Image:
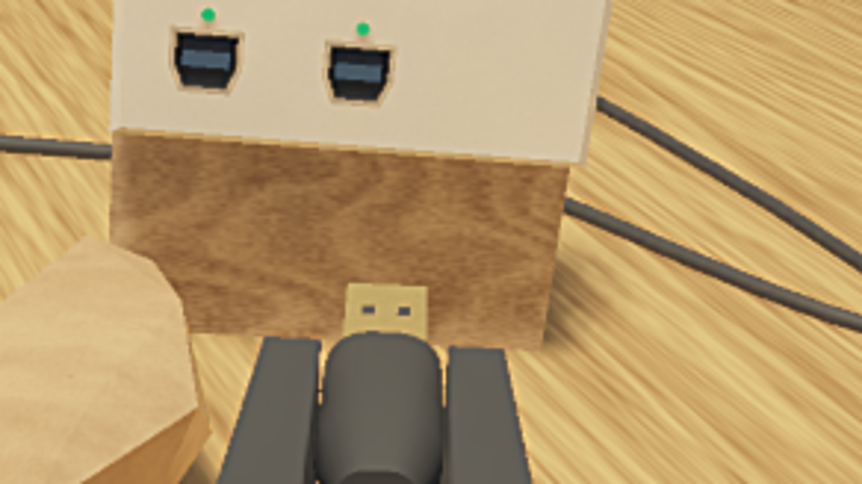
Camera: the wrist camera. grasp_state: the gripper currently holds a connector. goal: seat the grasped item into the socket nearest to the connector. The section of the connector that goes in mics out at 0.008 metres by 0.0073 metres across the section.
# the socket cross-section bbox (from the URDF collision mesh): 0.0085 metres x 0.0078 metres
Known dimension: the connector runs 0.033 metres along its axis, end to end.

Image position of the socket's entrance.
[358, 74]

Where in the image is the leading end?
[386, 315]

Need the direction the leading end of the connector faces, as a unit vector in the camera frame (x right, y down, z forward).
[-0.06, -0.47, 0.88]

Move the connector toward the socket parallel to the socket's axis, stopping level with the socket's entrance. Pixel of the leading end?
[350, 88]

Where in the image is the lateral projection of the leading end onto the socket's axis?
[397, 296]

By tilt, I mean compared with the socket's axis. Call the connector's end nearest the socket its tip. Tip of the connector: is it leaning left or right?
Right.

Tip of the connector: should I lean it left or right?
Left.

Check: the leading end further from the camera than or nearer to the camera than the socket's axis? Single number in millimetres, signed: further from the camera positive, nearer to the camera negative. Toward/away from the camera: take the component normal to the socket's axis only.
1.9

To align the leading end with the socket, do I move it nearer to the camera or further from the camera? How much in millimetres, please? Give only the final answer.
1.9 mm nearer
